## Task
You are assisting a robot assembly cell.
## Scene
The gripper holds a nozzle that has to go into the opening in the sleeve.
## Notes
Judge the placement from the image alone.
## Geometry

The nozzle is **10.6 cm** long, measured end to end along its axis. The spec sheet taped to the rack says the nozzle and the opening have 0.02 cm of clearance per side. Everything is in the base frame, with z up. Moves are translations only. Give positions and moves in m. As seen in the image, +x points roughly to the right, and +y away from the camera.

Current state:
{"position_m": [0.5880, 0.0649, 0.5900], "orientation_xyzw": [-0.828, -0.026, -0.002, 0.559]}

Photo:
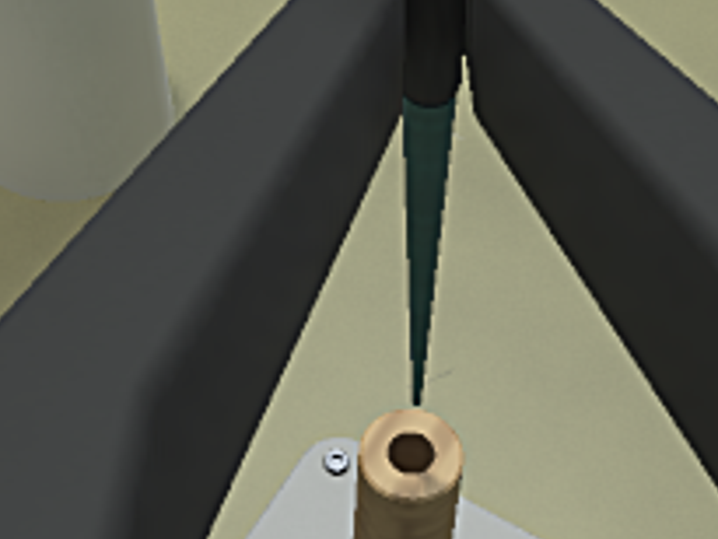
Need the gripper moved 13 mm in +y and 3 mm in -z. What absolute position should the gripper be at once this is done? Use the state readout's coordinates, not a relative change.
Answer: [0.5880, 0.0779, 0.5870]

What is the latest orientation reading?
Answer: [-0.828, -0.026, -0.002, 0.559]

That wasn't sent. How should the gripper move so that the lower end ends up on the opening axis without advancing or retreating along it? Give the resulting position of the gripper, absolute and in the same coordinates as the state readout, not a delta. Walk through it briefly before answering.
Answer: Now at [0.5880, 0.0649, 0.5900]
Move by [0.0000, 0.0010, 0.0000]
x: 0.5880 + 0.0000 = 0.5880
y: 0.0649 + 0.0010 = 0.0659
z: 0.5900 + 0.0000 = 0.5900
So: [0.5880, 0.0659, 0.5900]
